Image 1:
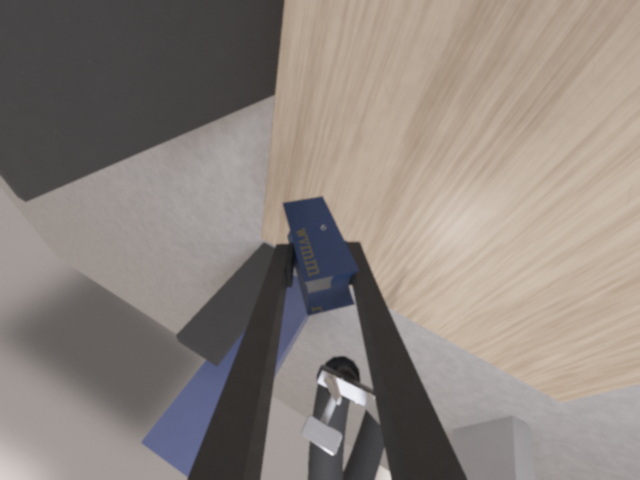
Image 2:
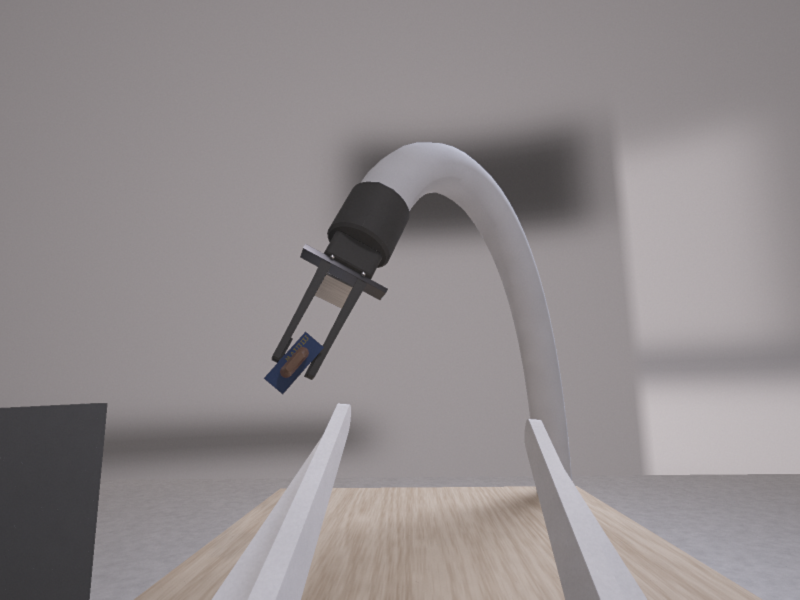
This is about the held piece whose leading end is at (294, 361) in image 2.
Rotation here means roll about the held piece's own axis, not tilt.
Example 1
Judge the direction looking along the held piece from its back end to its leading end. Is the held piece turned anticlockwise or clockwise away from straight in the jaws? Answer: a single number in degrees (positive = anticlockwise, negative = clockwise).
+13
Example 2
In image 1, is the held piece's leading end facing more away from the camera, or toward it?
Away
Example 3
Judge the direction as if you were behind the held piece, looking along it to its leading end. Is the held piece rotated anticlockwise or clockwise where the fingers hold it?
Anticlockwise
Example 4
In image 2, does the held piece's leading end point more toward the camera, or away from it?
Toward
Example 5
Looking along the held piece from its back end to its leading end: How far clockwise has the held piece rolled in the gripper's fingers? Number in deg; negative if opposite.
-13
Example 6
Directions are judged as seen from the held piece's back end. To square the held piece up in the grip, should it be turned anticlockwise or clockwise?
Clockwise
